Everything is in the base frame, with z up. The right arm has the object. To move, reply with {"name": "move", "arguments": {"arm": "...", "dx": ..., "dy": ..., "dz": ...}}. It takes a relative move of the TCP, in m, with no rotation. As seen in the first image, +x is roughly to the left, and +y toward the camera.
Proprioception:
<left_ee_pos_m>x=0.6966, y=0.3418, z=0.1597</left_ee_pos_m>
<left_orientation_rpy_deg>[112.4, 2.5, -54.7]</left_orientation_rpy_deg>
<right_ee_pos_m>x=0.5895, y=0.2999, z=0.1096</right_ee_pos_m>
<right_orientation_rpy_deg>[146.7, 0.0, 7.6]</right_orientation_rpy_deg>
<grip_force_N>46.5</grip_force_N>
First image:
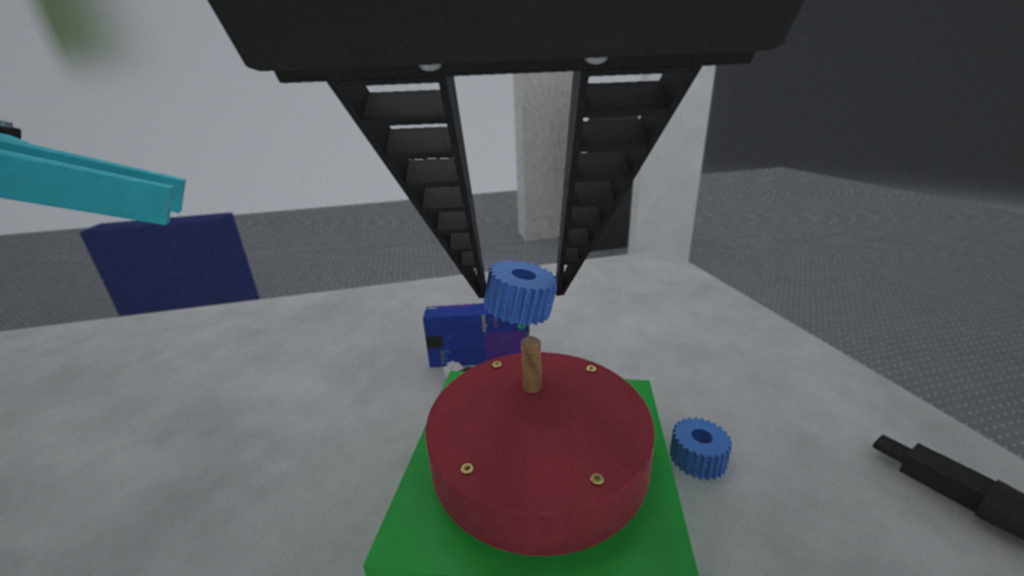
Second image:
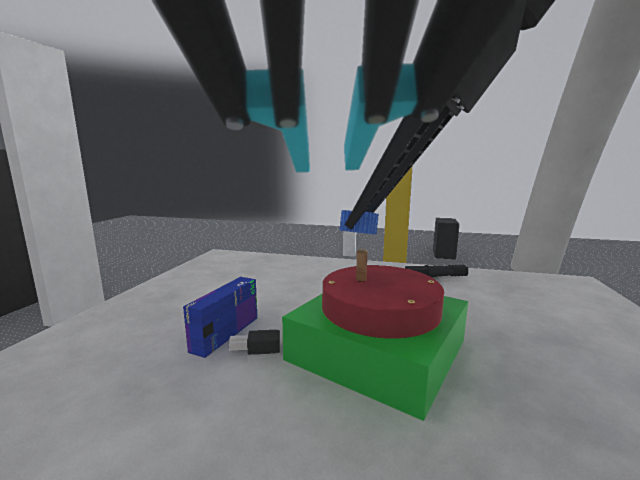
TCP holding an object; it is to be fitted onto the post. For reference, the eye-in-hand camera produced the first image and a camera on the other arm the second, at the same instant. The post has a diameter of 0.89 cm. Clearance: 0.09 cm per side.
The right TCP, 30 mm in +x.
{"name": "move", "arguments": {"arm": "right", "dx": 0.0300, "dy": 0.0000, "dz": 0.0000}}
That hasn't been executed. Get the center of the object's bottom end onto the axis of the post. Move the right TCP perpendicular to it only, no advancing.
{"name": "move", "arguments": {"arm": "right", "dx": -0.0059, "dy": 0.0014, "dz": 0.0000}}
